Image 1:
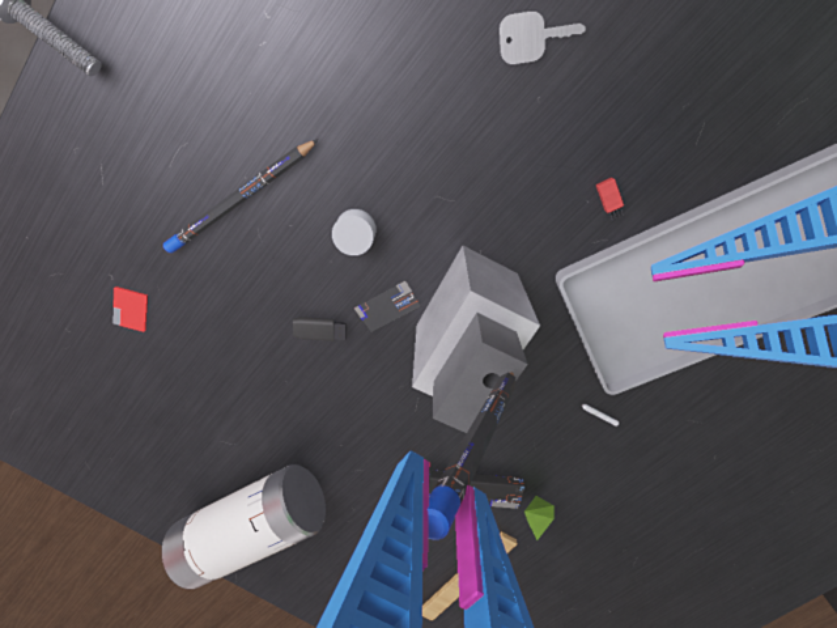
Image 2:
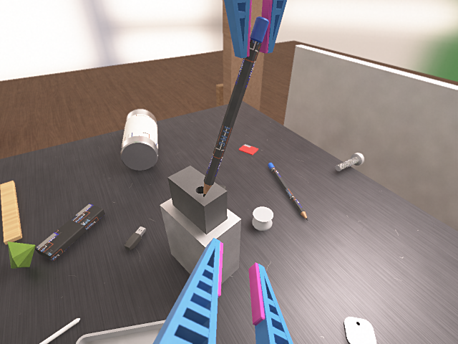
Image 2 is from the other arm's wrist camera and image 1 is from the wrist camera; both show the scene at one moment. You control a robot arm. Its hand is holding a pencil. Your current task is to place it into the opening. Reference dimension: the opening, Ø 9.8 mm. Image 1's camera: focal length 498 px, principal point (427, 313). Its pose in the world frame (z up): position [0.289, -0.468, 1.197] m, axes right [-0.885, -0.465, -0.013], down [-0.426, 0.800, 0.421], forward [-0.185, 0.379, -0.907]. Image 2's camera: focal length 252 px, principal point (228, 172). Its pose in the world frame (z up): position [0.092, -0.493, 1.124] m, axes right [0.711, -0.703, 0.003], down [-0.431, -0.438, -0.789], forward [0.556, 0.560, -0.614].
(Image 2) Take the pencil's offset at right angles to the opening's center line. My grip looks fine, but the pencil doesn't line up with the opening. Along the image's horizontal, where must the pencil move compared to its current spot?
To the left of it.

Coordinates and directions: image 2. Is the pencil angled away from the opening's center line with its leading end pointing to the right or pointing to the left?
Left

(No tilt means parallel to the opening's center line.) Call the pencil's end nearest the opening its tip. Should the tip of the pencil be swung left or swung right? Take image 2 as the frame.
It should be swung right.

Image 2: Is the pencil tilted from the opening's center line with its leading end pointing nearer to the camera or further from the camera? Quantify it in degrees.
Nearer, 10 degrees

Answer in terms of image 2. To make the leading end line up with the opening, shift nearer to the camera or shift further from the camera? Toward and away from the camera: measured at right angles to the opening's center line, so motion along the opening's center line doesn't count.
Further

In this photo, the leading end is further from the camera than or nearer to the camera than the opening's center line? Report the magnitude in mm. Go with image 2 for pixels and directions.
Nearer, 12.2 mm
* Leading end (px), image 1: (512, 372)
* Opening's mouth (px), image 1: (491, 380)
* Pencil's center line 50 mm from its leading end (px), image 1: (494, 406)
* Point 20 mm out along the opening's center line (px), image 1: (495, 402)
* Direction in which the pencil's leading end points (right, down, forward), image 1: [0.31, -0.18, 0.93]
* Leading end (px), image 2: (203, 196)
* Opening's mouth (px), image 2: (201, 190)
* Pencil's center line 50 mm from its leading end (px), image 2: (221, 144)
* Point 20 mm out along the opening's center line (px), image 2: (199, 172)
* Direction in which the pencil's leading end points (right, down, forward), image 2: [-0.31, 0.86, 0.40]
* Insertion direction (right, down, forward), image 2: [0.00, 0.79, 0.61]
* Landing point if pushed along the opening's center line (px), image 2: (204, 199)
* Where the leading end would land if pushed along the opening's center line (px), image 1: (511, 369)
